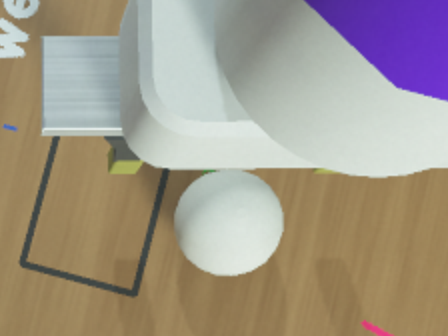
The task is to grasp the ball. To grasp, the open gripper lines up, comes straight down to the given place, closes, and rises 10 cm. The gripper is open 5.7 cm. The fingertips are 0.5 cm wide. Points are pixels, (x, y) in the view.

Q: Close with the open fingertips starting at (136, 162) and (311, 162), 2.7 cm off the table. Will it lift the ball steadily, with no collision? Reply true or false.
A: false
